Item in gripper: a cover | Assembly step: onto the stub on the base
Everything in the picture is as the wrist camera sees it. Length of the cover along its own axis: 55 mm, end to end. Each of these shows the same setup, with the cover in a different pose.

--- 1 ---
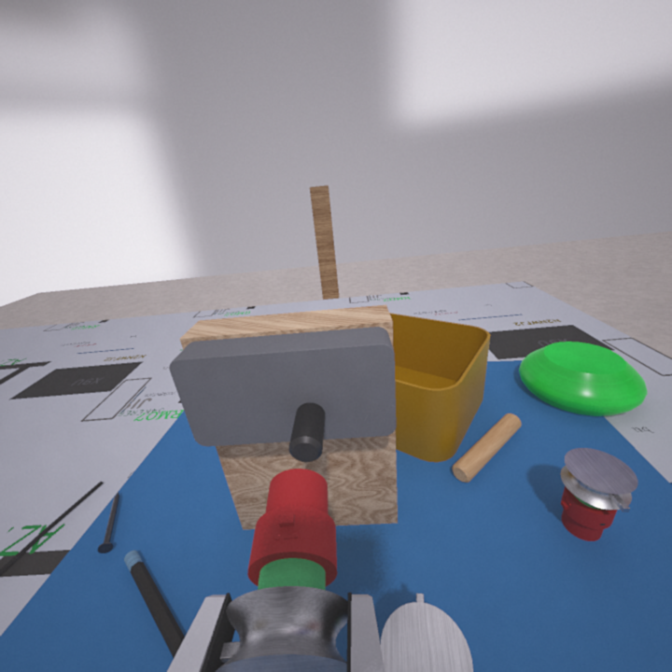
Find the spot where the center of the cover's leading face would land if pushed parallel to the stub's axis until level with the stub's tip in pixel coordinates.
(304, 448)

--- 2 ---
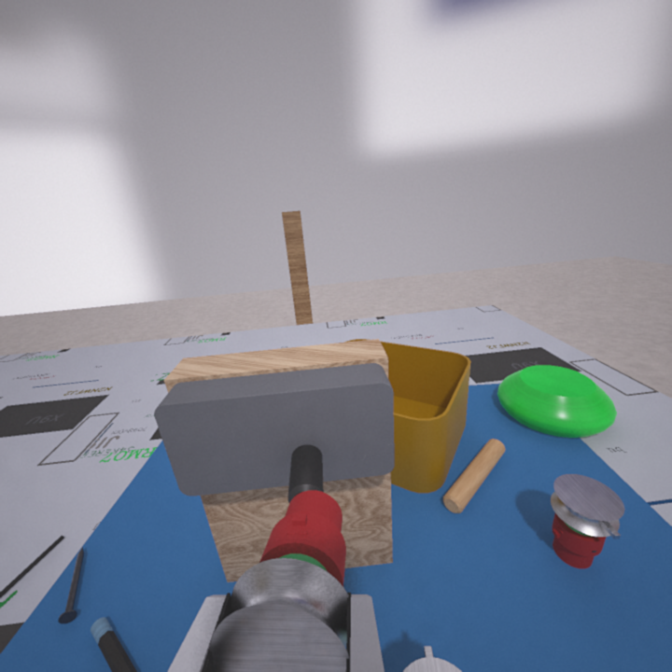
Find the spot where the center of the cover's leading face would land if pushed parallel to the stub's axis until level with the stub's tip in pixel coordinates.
(314, 501)

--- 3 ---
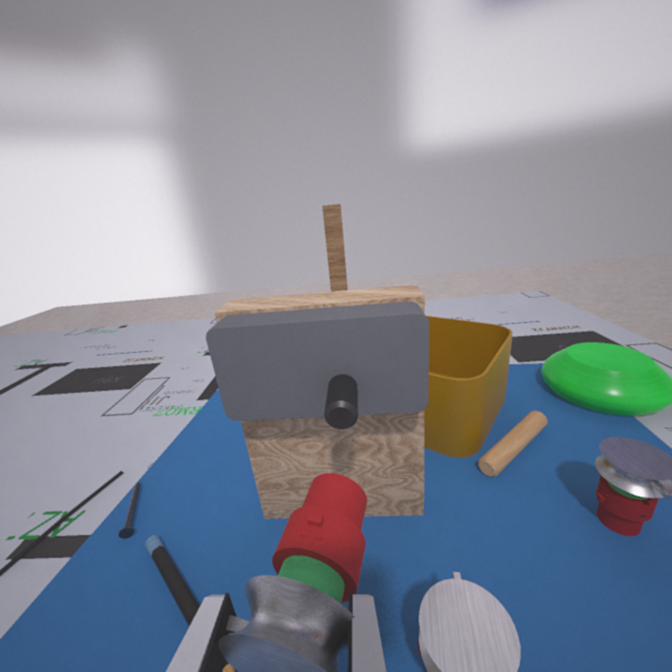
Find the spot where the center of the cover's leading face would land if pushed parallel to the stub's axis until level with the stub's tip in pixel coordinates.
(341, 446)

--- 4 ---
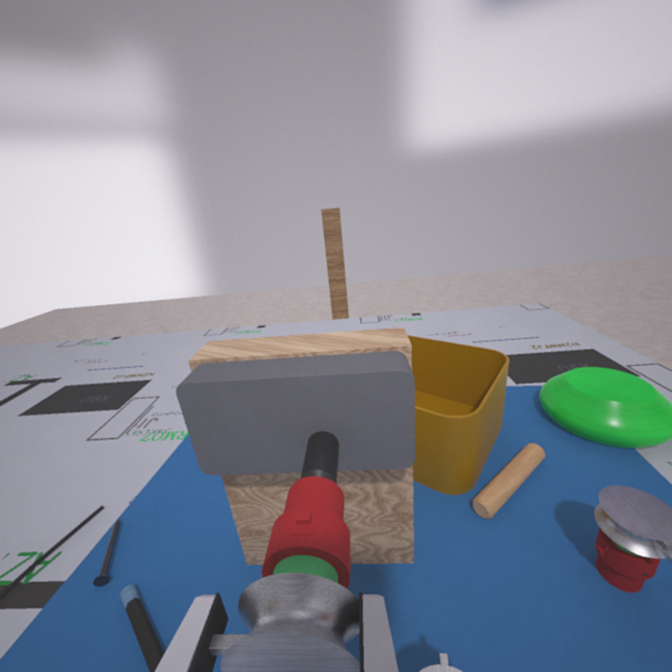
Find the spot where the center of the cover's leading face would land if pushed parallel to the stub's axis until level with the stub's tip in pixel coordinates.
(317, 487)

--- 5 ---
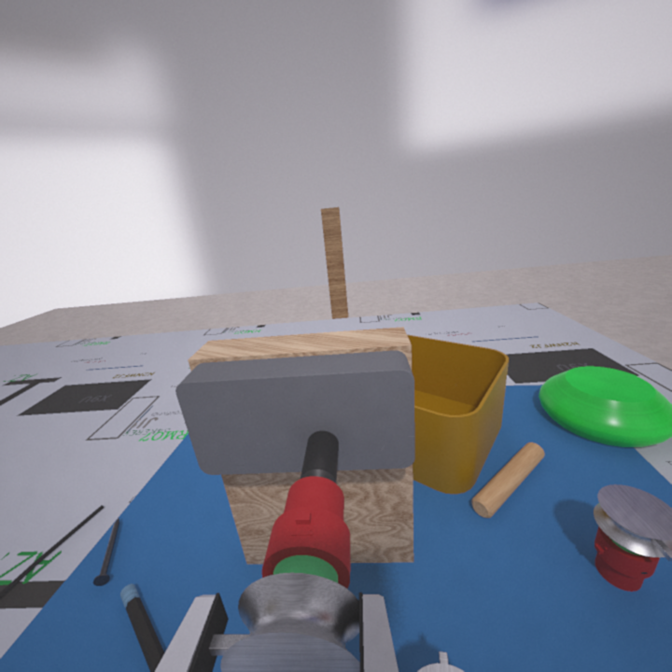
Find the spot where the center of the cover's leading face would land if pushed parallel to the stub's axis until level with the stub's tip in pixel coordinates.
(317, 487)

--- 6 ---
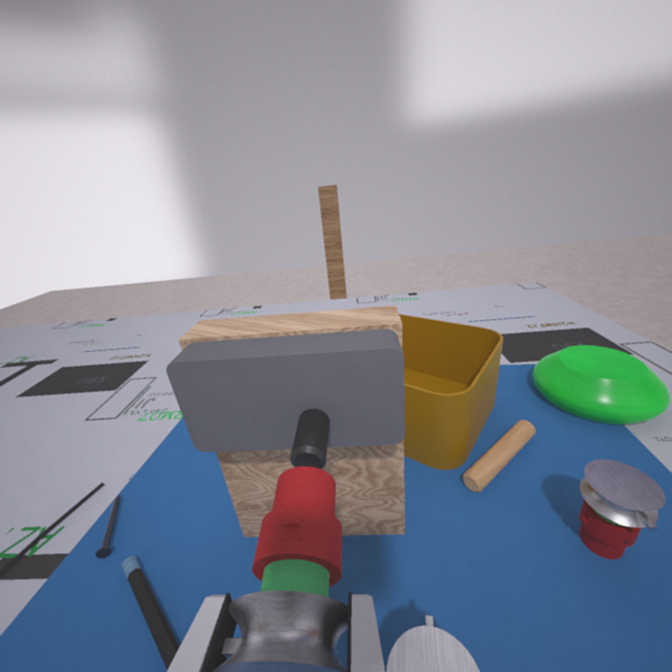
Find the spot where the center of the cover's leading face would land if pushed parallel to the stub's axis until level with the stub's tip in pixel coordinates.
(310, 461)

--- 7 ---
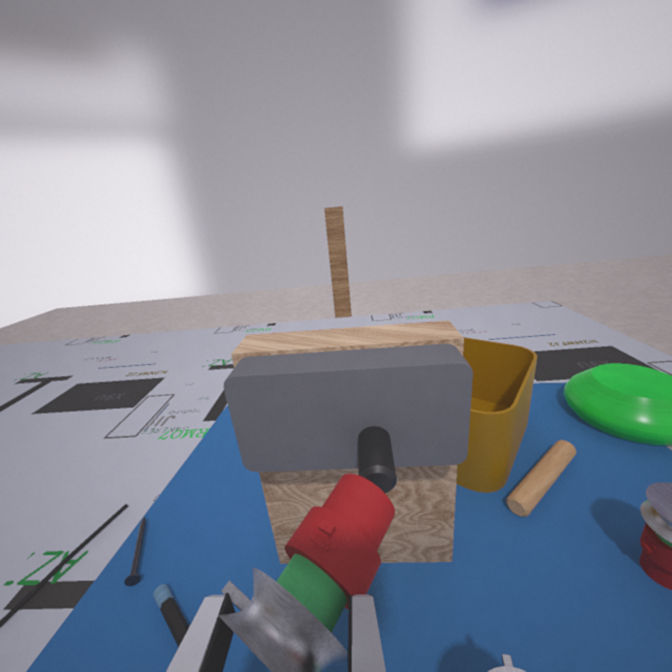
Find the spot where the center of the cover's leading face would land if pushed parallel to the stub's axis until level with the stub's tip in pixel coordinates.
(366, 474)

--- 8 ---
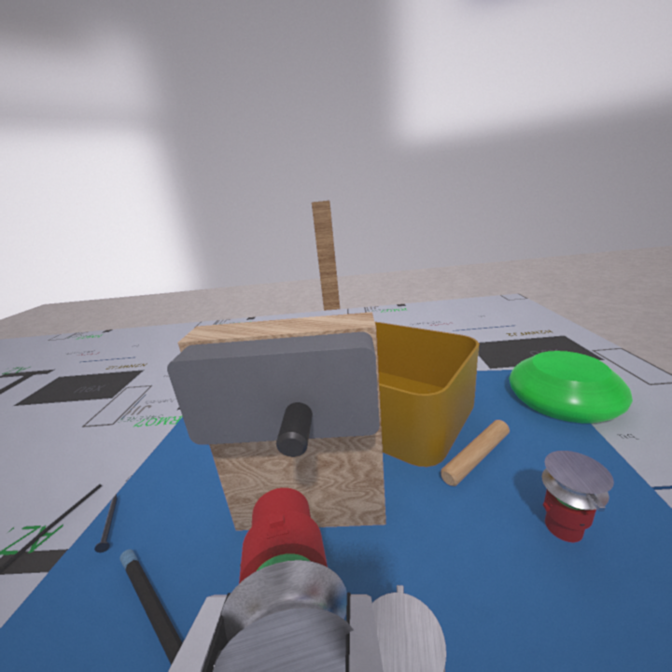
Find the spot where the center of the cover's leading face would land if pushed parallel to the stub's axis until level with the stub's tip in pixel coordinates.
(292, 457)
